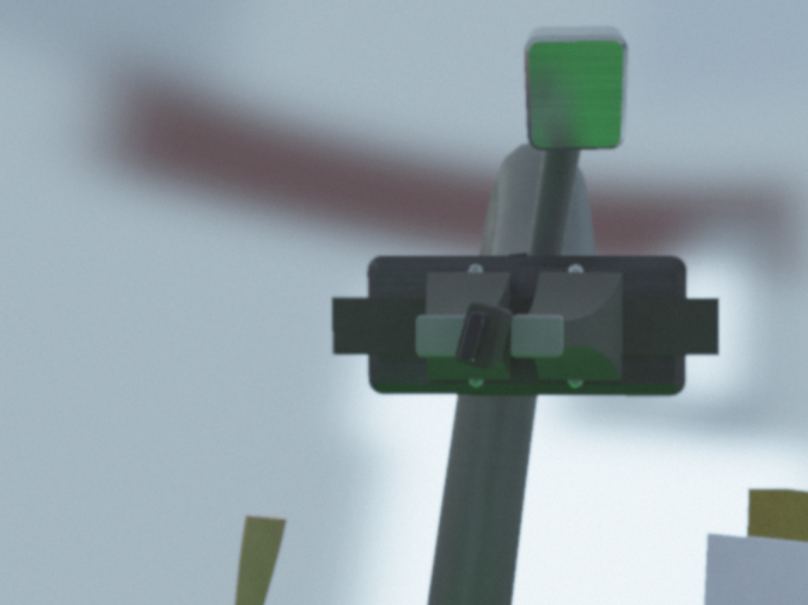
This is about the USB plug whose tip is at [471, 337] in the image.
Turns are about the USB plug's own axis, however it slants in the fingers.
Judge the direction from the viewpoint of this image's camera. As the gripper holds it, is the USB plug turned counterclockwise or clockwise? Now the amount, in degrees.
Clockwise, 15°
